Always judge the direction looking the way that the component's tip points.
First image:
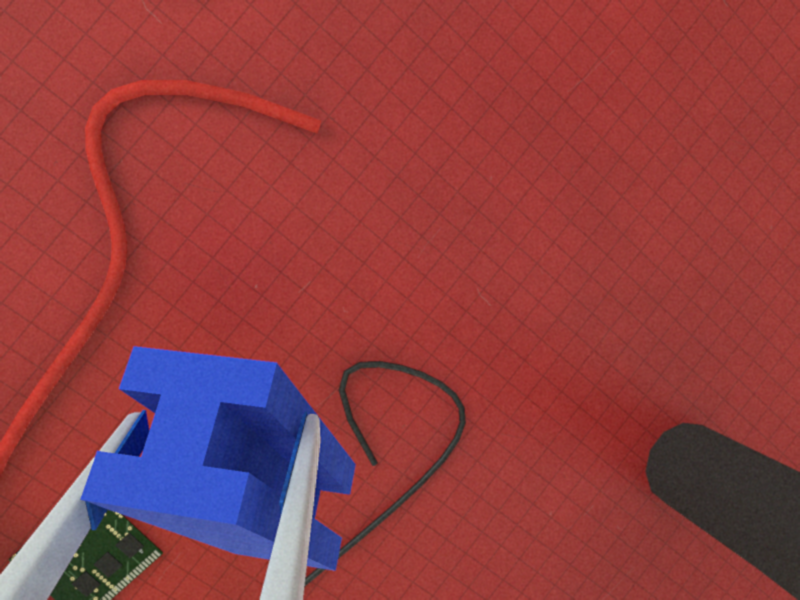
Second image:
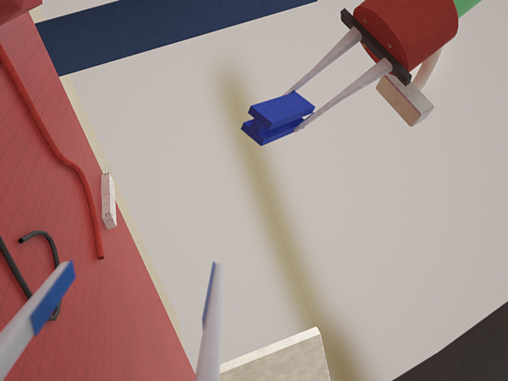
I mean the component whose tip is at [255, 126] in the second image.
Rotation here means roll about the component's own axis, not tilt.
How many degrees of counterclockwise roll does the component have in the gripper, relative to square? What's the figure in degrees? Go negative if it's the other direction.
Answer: -8

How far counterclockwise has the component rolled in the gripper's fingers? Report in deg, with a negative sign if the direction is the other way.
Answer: -8
